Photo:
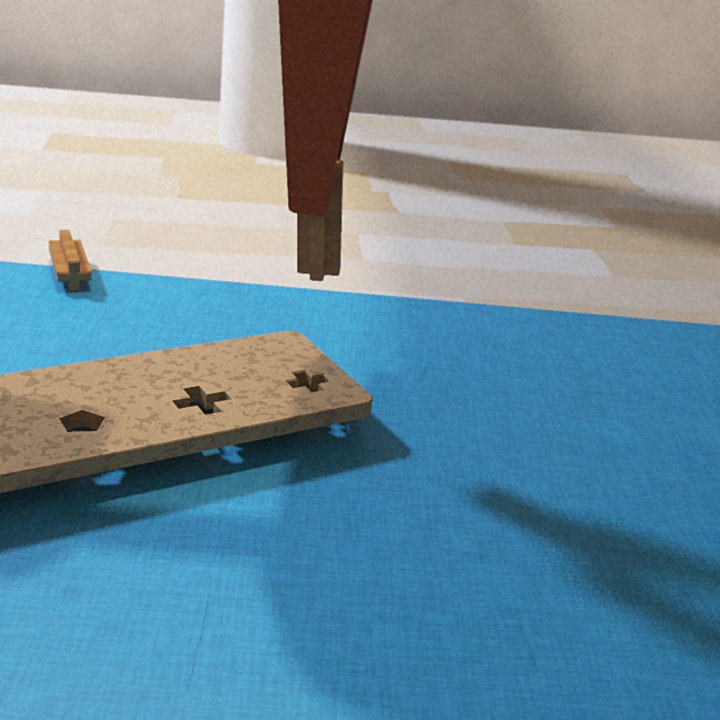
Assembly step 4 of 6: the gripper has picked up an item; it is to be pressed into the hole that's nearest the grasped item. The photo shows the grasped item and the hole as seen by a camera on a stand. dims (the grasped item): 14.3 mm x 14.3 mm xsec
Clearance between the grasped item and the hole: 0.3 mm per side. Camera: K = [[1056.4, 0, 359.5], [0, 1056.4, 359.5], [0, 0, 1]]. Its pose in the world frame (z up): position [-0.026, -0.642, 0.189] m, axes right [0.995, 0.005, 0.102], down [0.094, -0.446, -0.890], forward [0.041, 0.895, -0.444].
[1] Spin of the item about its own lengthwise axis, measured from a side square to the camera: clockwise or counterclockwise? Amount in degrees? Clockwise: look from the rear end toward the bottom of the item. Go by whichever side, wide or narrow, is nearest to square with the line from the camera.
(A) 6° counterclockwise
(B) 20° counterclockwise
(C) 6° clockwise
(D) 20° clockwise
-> C

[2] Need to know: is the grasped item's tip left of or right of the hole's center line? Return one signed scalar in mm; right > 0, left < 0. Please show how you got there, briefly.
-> Bottom at x=318, y=272, hole at x=308, y=380
Gap along the axis ≈ 41.1 mm
Pushed straight in, it lands at x=308, y=380
Its miss has a component of 0.1 px right
Scale that way ≈ 2.83 px/mm
Offset = 0.1 / 2.83 = 0.0 mm
Answer: 0.0

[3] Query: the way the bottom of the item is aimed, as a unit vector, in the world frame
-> [0.07, 0.06, -1.00]

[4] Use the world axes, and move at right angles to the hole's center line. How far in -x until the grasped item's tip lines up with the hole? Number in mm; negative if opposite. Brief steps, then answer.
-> Move right ≈ 0.0 mm, along [1.00, 0.01, 0.00]
Move away from the camera ≈ 0.1 mm, along [-0.01, 1.00, 0.00]
x: 0.0 × 1.0 + 0.1 × -0.01 = 0.0 mm
Answer: 0.0

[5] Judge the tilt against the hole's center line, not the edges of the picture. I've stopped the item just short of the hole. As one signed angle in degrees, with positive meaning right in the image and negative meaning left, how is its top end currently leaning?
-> -4°

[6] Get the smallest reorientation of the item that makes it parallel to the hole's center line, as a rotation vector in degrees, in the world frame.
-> [-4, 4, 0]

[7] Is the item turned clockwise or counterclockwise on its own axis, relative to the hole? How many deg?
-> Clockwise, 35°

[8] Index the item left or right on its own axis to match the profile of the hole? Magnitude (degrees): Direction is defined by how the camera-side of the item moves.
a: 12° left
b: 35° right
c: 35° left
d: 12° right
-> b

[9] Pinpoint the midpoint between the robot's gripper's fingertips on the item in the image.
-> x=311, y=202

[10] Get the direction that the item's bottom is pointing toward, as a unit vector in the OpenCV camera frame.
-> [-0.03, 0.86, 0.50]

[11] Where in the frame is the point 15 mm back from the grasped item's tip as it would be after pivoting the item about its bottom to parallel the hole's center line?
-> x=322, y=230

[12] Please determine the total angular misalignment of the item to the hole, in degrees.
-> 5°
